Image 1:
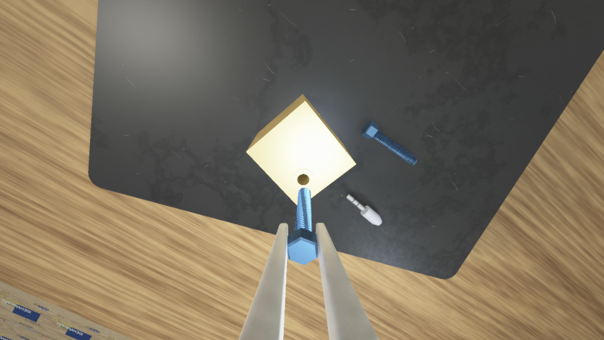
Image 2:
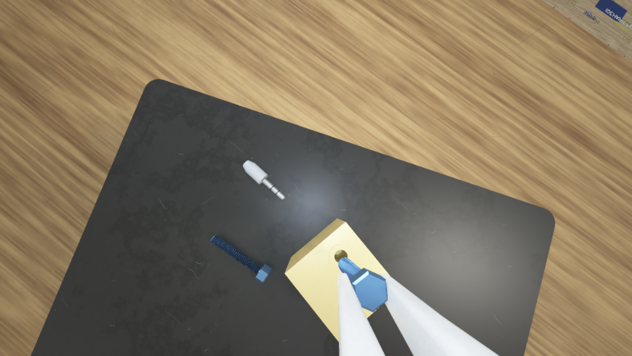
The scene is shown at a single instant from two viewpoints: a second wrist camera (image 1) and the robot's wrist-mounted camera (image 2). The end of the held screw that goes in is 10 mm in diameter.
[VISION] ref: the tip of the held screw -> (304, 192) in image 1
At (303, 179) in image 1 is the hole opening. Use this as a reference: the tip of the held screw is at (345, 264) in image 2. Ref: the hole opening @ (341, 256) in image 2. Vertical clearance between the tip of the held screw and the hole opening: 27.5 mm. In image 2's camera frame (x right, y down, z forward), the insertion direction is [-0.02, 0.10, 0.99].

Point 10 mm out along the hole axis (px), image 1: (303, 184)
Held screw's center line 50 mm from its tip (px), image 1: (303, 232)
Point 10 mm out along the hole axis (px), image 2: (342, 258)
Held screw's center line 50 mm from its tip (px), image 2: (361, 282)
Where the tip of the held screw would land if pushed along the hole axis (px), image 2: (340, 257)
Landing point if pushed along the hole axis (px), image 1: (303, 179)
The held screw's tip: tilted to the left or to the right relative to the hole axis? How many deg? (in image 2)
Left, 3°
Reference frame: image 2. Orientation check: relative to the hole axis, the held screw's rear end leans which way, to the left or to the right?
Right
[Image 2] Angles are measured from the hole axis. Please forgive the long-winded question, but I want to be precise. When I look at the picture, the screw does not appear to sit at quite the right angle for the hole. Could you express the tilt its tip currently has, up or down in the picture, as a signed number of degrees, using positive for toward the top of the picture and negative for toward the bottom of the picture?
-2°
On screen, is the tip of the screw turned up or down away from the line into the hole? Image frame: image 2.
down
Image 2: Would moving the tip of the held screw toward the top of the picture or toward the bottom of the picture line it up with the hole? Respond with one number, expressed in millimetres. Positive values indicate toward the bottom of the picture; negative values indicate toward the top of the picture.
-1
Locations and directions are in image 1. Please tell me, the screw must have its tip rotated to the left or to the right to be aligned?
To the left.
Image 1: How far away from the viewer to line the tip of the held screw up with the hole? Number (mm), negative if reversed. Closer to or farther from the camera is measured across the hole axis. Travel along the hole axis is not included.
1
